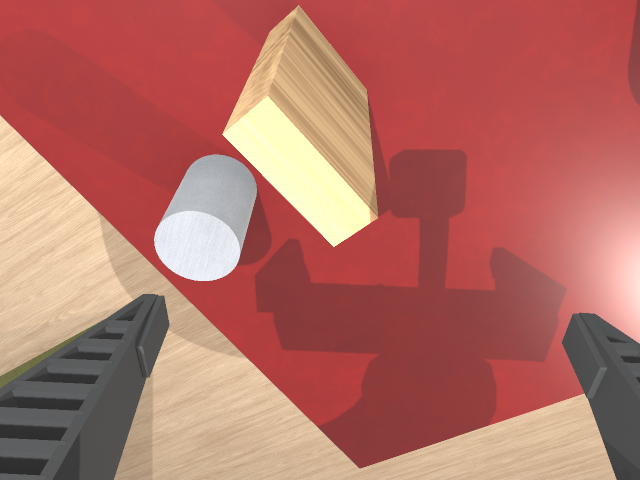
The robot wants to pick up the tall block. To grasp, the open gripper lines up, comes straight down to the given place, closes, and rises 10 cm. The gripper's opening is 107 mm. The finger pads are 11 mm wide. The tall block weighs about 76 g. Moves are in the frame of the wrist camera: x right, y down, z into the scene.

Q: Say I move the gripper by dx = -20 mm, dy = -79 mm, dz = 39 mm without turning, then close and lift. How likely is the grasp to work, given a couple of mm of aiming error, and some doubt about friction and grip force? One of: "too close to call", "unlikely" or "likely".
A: too close to call

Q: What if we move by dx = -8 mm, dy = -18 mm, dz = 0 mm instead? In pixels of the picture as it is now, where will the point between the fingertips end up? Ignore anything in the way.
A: (336, 251)

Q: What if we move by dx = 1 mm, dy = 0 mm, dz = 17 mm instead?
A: (362, 310)

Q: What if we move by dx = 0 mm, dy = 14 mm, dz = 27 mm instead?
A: (358, 351)

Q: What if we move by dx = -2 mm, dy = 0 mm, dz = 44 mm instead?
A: (348, 300)

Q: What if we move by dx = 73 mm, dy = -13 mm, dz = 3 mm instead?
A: (631, 268)

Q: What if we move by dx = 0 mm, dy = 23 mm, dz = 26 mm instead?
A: (358, 377)

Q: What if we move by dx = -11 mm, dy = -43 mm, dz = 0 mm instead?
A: (324, 159)
